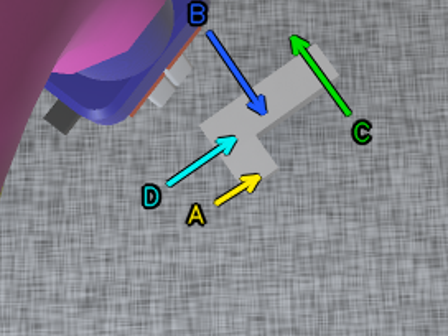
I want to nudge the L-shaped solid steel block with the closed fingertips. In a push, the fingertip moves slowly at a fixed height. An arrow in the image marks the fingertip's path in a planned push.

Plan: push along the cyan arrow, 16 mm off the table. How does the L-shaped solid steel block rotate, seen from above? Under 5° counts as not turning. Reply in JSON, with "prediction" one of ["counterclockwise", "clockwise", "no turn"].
{"prediction": "no turn"}
